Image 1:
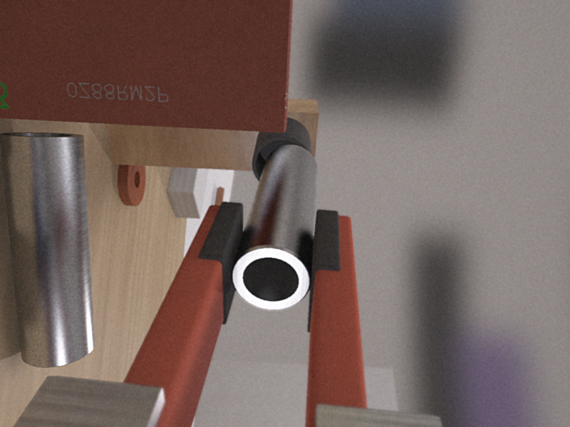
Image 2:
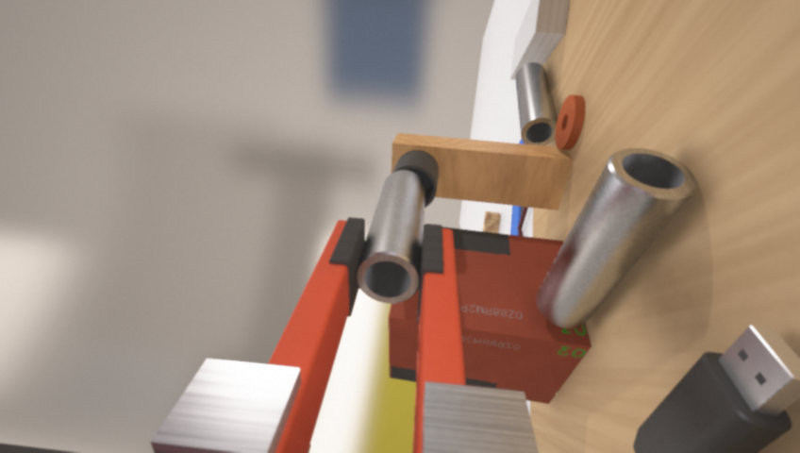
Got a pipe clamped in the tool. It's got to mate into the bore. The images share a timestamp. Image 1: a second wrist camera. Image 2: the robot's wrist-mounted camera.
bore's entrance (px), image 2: (411, 188)
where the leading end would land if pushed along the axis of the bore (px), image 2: (404, 187)
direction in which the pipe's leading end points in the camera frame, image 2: [0.09, -0.50, 0.86]
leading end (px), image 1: (290, 169)
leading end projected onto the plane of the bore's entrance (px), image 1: (291, 166)
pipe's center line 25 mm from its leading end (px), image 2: (400, 211)
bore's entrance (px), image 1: (282, 165)
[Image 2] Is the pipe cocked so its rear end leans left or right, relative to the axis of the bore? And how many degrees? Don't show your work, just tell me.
4 degrees right
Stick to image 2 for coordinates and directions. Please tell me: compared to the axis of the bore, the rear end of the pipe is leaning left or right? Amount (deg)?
4 degrees right
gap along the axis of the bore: 4.0 mm
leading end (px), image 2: (403, 190)
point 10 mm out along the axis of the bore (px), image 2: (409, 196)
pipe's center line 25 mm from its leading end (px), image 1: (286, 195)
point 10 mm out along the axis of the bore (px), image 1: (281, 174)
